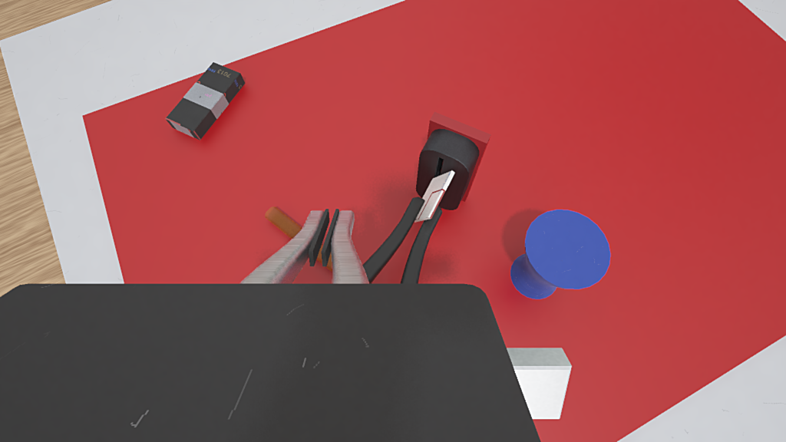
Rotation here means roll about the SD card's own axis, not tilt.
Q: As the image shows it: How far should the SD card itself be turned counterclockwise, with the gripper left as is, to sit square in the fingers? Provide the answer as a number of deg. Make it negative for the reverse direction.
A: 27
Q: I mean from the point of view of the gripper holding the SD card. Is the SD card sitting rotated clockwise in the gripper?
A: Yes
